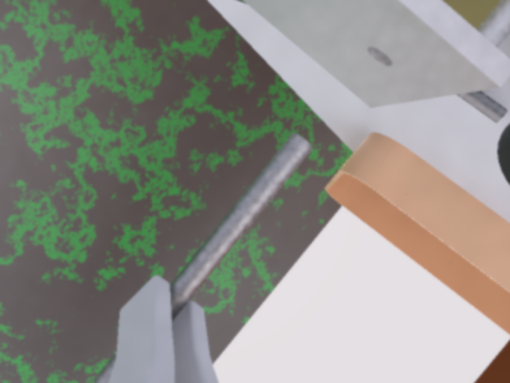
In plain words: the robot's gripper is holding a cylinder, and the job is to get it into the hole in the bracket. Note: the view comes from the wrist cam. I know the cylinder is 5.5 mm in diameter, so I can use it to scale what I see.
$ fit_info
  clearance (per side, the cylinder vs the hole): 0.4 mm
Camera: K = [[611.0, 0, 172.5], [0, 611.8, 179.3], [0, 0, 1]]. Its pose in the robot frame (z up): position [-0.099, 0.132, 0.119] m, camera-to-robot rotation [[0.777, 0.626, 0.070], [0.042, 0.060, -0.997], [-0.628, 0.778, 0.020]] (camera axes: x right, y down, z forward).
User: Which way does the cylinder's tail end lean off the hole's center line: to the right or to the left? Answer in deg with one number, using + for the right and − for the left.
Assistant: 0

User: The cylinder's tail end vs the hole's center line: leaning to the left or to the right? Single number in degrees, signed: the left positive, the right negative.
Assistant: 0

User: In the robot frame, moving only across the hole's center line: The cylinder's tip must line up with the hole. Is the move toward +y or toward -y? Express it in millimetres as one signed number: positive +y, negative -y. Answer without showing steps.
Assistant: 2

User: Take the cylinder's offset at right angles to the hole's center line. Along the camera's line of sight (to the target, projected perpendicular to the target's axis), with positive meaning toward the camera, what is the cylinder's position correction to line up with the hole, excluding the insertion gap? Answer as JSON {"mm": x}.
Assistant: {"mm": 2}

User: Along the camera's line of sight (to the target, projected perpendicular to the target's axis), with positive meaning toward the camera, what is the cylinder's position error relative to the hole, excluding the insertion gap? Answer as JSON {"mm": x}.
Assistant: {"mm": -2}

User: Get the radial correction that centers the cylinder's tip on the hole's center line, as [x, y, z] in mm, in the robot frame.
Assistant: [1.1, 1.9, 0.0]

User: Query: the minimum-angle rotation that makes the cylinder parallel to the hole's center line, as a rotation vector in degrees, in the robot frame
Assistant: [0, 0, 0]

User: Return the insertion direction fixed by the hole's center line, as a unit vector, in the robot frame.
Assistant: [0.00, 0.00, -1.00]

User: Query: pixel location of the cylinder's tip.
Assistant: (302, 140)

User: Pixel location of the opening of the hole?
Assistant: (379, 56)

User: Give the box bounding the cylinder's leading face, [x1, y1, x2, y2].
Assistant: [293, 132, 313, 148]

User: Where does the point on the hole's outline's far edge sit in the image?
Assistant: (376, 60)

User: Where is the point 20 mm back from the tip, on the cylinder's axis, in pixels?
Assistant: (245, 210)

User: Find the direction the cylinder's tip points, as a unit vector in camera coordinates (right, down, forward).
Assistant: [0.63, -0.78, -0.02]

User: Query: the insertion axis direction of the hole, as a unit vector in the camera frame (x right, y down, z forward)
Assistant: [0.63, -0.78, -0.02]

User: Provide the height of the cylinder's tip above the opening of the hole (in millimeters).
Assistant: 24

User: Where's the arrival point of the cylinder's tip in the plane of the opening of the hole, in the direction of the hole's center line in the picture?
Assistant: (372, 54)
